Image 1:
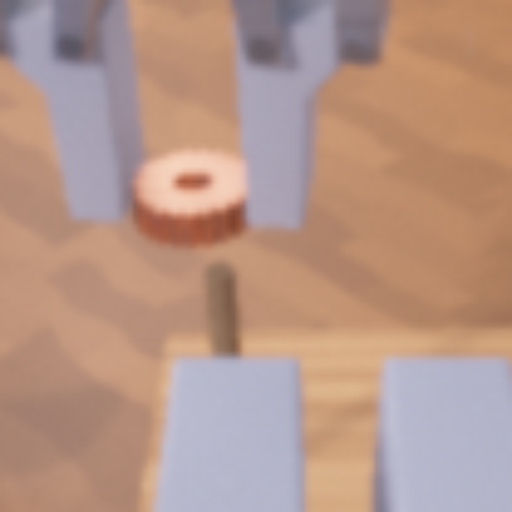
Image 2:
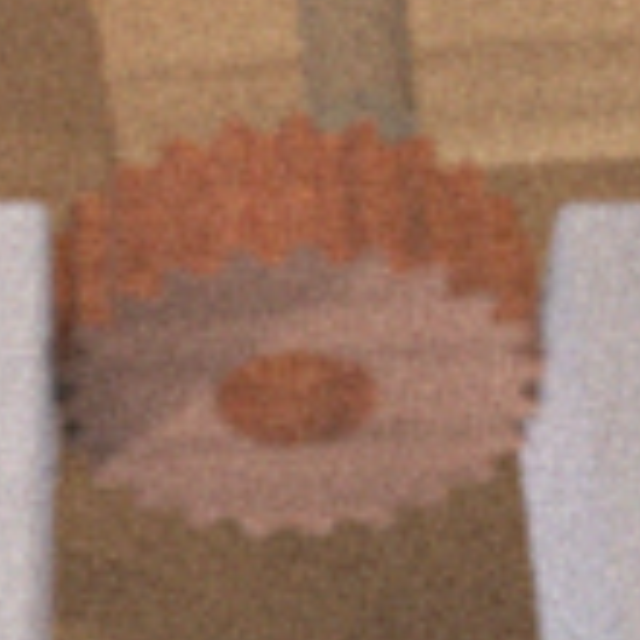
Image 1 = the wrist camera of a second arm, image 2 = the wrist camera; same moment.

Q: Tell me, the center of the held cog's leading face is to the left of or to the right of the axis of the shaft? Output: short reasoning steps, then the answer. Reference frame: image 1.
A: Leading end at [195, 215], shaft at [219, 270]
Gap along the axis ≈ 9.8 mm
Pushed straight on, it lands at [199, 262]
Its miss has a component of 19.2 px left
Scale that way ≈ 5.53 px/mm
Offset = 19.2 / 5.53 = 3.5 mm
=> Left
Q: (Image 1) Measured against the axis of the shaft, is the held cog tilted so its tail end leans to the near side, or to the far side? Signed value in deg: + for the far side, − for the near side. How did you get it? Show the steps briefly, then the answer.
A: If it were straight, the held cog would be seen about 58° from end-on
It's seen about 59° from end-on
Its tail end leans 59 - 58 = 1° to the far side, so its leading end points to the near side
=> 1
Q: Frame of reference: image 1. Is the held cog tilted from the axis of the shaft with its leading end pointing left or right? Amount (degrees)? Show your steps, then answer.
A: Leading end at [195, 215]
10 mm back along its center line: [191, 166]
If it were straight, that would be at [191, 167]
The difference has a component of 0.2 px right
At about 5.67 px/mm, that's 0.2 / 5.67 = 0.0 mm
Its tail end leans asin(0.0 / 10) = 0° that way
=> 0°
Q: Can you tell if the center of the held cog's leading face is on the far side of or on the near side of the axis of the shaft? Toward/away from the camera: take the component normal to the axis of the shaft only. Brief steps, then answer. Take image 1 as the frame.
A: Image 1: leading end at [195, 215], shaft at [219, 270]
Image 2: leading end at [289, 268], shaft at [361, 130]
Let g be the gap along the axis, d the offset away from image 1's camera, and s the offset to the right in image 1
s ≈ -3.5 mm
In image 1 it looks 9.9 mm out along the axis: 0.83 g + 0.56 d = 9.9
In image 2 it looks 6.0 mm out along the axis: 0.78 g - 0.62 d - 0.07 s = 6.0
Solving: g = 9.8 mm, d = 3.1 mm
=> Far side
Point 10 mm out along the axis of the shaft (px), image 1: [215, 222]
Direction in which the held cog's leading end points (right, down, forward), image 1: [0.06, 0.90, 0.43]
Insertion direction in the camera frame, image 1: [0.06, 0.90, 0.44]
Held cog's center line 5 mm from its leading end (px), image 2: [295, 359]
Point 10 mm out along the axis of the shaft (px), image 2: [375, 300]
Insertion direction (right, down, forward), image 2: [0.00, -0.67, 0.75]
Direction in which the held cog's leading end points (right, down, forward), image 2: [0.00, -0.66, 0.75]
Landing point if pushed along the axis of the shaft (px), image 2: [280, 100]
